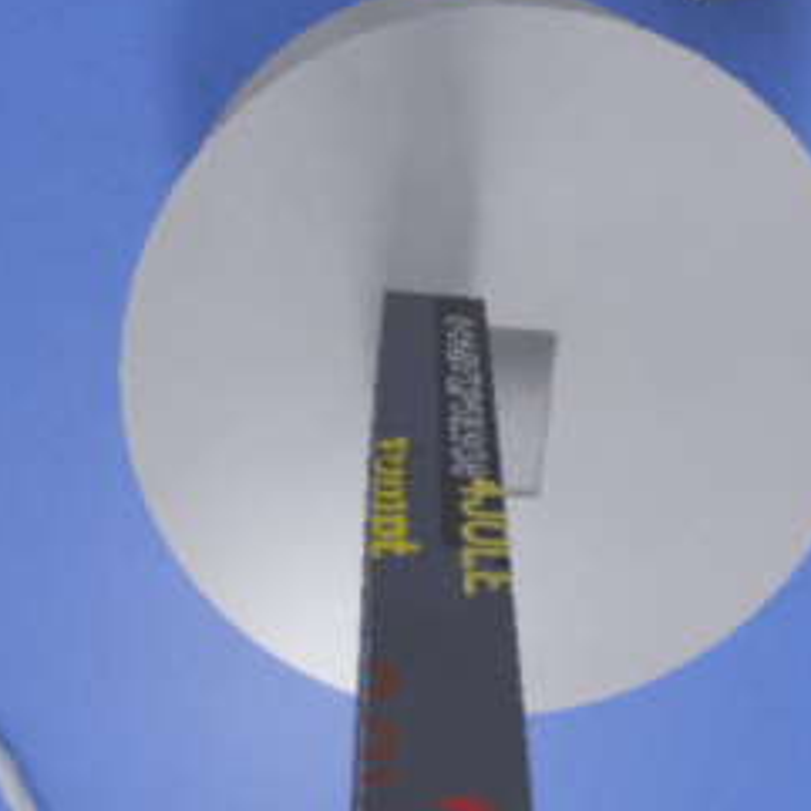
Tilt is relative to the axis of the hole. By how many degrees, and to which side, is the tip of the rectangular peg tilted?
4° to the right

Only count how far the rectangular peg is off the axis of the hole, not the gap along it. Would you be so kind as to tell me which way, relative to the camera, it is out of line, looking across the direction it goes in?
Toward the camera

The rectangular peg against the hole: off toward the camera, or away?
toward the camera

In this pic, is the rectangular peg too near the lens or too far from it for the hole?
Too near

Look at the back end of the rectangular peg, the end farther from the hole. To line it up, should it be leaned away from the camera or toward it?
Toward it

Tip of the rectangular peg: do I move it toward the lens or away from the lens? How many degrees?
Away from the lens, 8°

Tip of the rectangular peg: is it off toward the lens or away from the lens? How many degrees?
Toward the lens, 8°

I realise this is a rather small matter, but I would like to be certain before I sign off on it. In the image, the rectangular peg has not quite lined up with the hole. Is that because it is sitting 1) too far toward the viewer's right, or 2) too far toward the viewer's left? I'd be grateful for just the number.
2

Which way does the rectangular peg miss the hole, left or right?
left

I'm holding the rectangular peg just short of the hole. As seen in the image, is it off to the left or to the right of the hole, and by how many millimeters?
To the left, 9 mm
